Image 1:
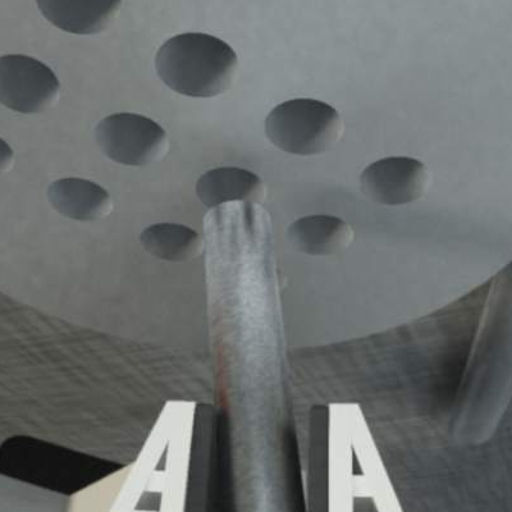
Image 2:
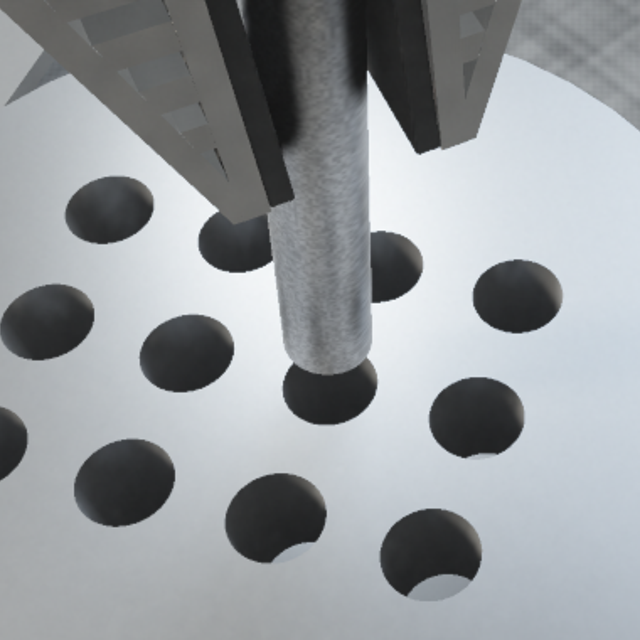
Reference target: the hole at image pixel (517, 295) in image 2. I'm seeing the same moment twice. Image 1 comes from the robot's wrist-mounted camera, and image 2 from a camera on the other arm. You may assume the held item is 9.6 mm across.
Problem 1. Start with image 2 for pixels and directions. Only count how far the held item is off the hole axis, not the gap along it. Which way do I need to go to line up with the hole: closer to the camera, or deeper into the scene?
Deeper into the scene.
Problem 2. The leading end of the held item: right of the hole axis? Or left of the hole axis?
Left
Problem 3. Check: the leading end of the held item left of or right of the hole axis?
Left
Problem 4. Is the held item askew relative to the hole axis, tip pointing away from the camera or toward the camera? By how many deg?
Toward, 1.9°
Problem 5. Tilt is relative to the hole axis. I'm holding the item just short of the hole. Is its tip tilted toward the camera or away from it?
Toward the camera.
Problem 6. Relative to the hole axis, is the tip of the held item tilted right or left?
Left
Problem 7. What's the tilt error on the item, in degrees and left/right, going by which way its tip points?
7.7° left
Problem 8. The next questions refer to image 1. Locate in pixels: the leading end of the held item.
[236, 221]
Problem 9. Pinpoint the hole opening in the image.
[395, 181]
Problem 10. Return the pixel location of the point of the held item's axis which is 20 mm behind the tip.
[247, 344]
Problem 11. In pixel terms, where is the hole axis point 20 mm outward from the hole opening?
[405, 296]
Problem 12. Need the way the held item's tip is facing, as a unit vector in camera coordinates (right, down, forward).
[-0.11, -0.76, 0.64]
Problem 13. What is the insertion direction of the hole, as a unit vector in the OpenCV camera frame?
[0.03, -0.77, 0.64]
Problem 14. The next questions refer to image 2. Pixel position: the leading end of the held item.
[327, 339]
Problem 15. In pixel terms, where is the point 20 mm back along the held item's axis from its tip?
[318, 209]
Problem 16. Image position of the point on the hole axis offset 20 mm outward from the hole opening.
[511, 179]
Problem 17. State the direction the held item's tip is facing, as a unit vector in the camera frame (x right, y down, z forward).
[-0.14, 0.50, 0.85]
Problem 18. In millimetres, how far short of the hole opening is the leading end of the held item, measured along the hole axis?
6.7 mm
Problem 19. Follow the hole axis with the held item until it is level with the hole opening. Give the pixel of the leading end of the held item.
[338, 372]
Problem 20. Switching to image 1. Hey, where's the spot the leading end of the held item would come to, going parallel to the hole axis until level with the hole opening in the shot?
[239, 186]
